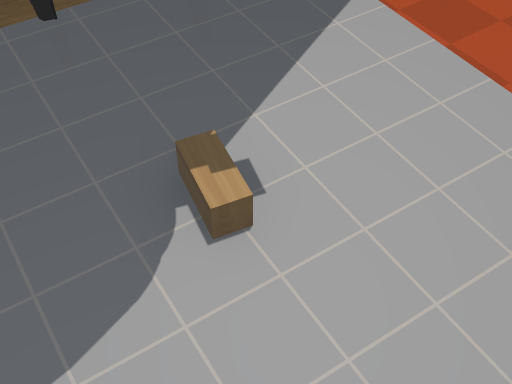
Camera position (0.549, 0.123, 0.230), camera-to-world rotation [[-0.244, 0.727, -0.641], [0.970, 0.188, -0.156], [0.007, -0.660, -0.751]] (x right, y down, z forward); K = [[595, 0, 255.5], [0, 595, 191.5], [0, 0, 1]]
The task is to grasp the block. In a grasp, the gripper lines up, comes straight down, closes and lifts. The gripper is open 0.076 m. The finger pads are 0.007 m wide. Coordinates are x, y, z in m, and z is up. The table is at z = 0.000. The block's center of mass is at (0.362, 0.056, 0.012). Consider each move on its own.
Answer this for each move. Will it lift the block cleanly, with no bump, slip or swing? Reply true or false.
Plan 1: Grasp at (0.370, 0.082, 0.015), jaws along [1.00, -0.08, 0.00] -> false
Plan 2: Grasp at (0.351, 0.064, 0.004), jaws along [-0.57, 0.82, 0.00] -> true
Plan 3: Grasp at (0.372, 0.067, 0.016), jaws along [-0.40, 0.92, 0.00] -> true
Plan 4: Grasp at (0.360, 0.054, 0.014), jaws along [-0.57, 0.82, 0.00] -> true
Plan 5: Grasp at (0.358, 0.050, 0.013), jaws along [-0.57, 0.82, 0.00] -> true
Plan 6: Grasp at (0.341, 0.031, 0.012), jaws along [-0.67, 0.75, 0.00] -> false
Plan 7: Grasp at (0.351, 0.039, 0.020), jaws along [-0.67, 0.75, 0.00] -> true
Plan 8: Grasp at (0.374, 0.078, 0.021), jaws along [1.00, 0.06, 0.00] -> false
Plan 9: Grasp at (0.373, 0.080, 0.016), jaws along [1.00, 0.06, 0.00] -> false
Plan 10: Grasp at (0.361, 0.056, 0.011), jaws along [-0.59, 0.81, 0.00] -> true
